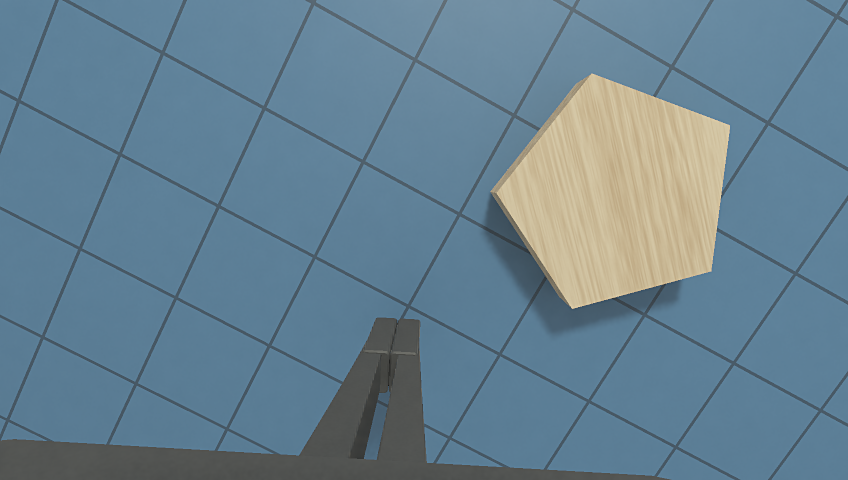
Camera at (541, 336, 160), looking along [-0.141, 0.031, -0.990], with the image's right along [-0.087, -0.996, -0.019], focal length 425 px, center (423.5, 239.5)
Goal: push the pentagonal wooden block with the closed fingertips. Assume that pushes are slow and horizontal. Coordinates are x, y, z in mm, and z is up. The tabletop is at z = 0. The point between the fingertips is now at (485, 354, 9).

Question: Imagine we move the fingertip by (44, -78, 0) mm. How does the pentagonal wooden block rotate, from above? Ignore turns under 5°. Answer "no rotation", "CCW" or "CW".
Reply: no rotation
